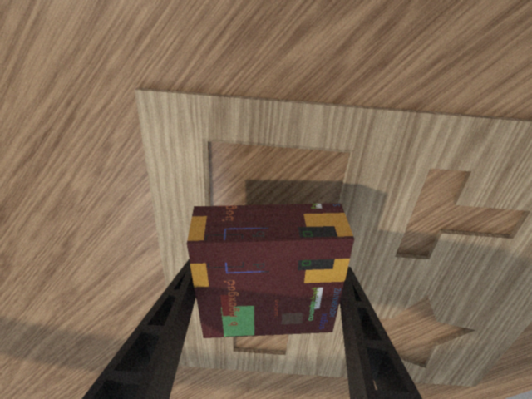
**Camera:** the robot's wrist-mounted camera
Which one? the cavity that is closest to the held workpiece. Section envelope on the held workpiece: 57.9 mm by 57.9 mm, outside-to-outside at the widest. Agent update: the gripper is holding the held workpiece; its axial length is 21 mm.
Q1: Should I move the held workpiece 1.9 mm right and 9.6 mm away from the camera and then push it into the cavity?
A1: No. That move goes the wrong way. Swing the held workpiece's tail end 5 degrees left, pivoting on its leading end. Roll it 3 degrees clockwise, as seen from its tail end. Shift the held workpiece 1.9 mm right and 9.6 mm towards the camera. Then guide it straight in.

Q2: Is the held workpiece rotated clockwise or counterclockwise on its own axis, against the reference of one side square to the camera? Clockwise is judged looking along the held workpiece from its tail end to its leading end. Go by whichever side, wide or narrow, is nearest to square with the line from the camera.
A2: Clockwise

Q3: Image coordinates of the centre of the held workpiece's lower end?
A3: (267, 256)

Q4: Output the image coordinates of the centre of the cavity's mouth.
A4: (273, 206)

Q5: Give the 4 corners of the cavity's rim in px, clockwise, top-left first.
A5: (207, 142), (351, 154), (326, 257), (211, 248)

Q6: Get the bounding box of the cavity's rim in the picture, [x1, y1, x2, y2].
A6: [207, 142, 351, 257]

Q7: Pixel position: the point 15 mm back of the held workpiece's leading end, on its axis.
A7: (269, 283)

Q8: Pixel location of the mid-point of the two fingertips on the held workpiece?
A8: (269, 271)

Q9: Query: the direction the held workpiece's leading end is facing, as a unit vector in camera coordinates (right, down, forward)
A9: [-0.06, -0.59, 0.80]

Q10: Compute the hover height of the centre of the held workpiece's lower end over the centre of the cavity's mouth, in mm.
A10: 24.4

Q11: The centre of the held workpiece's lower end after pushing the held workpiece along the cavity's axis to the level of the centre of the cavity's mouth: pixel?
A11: (269, 221)

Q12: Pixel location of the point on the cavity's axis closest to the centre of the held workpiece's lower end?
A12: (272, 240)

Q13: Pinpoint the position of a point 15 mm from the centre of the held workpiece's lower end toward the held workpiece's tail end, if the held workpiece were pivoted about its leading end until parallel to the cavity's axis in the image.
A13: (265, 282)
